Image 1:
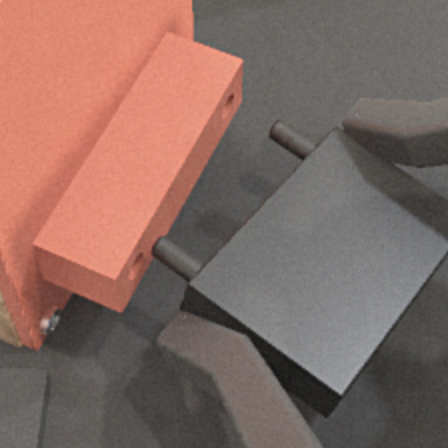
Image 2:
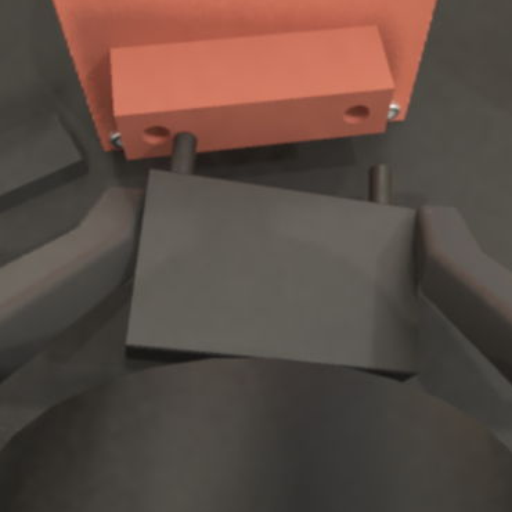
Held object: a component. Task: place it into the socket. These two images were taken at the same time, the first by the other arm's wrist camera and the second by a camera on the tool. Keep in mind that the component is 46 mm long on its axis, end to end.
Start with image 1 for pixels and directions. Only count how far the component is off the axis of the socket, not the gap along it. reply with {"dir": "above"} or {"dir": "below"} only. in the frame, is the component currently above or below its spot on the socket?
{"dir": "above"}
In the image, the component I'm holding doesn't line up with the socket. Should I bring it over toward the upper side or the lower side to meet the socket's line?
lower
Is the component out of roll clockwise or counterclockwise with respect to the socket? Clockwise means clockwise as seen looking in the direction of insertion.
clockwise
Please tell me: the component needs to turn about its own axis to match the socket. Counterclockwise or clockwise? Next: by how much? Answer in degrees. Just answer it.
11° counterclockwise
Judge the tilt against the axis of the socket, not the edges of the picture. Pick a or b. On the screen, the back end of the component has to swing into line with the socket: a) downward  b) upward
b
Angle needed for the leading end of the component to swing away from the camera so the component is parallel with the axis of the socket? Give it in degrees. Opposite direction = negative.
-1
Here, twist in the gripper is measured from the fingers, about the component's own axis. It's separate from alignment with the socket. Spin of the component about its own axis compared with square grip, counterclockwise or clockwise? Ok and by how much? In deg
11° clockwise
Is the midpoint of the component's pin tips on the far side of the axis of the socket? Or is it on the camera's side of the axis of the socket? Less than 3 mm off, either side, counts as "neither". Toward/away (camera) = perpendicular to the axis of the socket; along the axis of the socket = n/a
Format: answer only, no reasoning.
far side
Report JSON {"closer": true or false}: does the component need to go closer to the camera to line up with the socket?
{"closer": true}
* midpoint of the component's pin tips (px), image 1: (218, 182)
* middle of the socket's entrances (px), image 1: (184, 182)
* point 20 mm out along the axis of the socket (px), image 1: (276, 219)
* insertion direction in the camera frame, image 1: [-0.90, -0.37, 0.21]
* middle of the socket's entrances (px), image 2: (258, 124)
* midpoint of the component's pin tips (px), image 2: (286, 152)
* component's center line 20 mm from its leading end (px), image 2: (281, 240)
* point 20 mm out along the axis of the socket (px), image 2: (272, 206)
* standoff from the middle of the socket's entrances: 5.2 mm
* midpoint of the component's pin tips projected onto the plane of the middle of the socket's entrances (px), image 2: (282, 132)
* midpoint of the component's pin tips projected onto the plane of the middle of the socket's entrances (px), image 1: (195, 173)
